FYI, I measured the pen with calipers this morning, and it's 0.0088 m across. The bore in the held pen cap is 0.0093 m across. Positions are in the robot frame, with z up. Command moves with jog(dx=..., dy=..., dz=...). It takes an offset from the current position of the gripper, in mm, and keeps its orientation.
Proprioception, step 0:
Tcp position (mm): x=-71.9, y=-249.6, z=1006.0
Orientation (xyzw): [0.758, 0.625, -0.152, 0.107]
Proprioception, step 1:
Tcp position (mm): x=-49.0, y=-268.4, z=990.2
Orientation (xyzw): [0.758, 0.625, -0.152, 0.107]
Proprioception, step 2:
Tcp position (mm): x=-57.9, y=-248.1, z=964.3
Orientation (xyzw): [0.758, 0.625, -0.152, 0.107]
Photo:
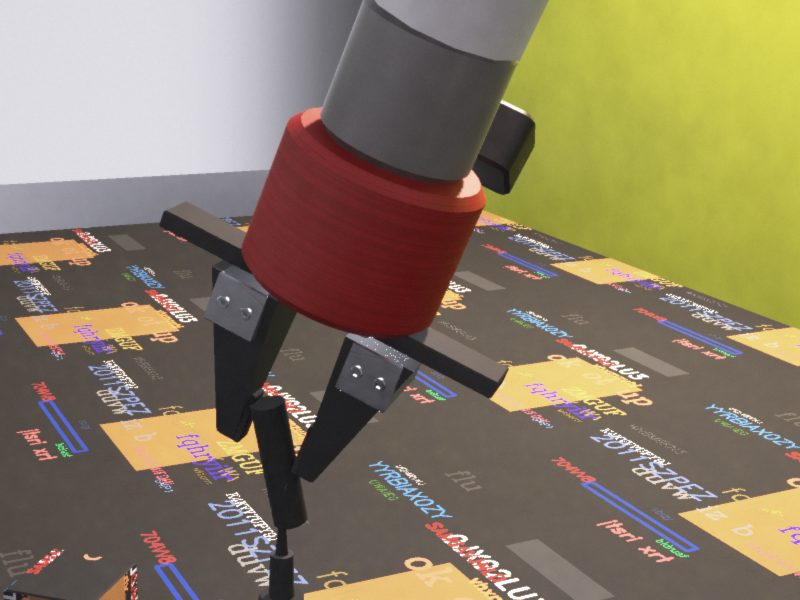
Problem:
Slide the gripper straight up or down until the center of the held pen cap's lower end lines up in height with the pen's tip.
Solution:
jog(dx=0.0, dy=0.0, dz=-2.0)

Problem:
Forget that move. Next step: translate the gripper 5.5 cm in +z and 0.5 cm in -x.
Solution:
jog(dx=-5.0, dy=0.0, dz=55.0)

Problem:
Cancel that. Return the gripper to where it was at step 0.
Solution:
jog(dx=-14.0, dy=-1.5, dz=41.7)
